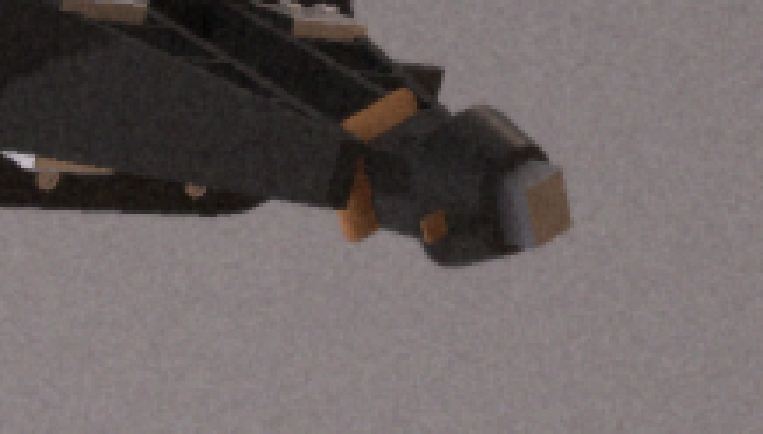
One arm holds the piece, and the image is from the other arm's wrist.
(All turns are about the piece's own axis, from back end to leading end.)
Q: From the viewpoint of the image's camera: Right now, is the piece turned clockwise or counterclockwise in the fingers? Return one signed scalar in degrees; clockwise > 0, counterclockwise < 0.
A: -31
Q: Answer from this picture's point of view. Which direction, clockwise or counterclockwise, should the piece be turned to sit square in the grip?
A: Clockwise
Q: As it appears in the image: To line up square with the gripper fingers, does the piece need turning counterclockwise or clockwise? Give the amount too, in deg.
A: 31° clockwise
